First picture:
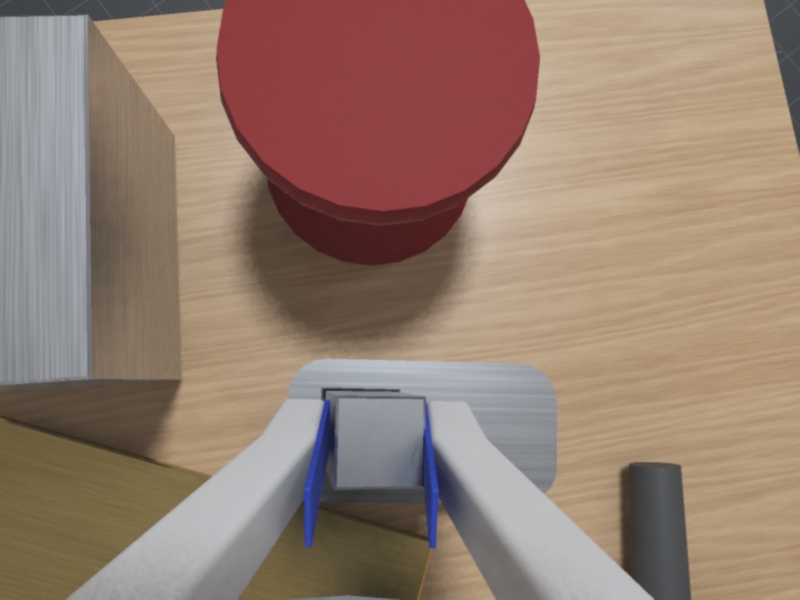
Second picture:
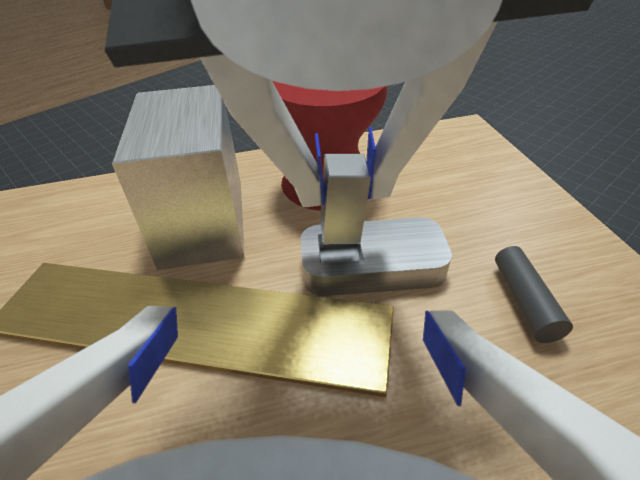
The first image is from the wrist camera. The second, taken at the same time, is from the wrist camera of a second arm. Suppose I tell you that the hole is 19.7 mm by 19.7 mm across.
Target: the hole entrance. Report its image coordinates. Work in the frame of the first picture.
(359, 428)
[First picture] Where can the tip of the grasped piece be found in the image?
(360, 427)
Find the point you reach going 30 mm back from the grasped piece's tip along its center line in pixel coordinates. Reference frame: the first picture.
(375, 438)
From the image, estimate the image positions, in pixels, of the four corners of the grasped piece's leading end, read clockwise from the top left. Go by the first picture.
(328, 393), (393, 393), (392, 460), (325, 461)
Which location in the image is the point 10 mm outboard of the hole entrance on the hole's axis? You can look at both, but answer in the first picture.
(360, 431)
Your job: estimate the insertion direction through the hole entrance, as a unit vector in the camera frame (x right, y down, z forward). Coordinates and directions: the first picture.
[-0.08, 0.13, 0.99]
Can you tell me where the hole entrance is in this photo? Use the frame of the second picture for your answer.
(339, 246)
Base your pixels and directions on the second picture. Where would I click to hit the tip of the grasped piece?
(339, 232)
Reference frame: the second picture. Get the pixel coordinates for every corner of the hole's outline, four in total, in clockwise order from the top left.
(318, 234), (357, 231), (363, 259), (321, 262)
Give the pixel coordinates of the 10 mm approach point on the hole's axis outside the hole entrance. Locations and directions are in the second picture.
(339, 231)
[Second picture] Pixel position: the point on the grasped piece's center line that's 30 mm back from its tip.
(345, 179)
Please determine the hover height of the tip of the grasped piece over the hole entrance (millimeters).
8.6 mm
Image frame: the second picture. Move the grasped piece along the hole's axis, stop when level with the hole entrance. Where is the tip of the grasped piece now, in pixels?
(339, 245)
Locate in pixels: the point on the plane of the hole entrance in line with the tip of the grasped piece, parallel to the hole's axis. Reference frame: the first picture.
(359, 424)
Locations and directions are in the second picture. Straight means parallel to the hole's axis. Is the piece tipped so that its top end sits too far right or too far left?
right
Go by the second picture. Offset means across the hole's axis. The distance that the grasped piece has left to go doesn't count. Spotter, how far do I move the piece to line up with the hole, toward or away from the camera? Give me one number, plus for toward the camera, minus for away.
+0.9 mm
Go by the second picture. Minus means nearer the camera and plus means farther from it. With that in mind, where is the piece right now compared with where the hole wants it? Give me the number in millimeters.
+0.9 mm
